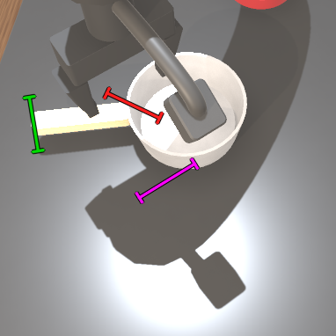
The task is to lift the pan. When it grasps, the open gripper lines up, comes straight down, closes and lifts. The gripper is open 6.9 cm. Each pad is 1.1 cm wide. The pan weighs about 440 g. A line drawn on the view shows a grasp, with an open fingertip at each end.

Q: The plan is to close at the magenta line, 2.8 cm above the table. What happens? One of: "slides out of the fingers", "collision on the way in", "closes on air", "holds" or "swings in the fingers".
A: collision on the way in
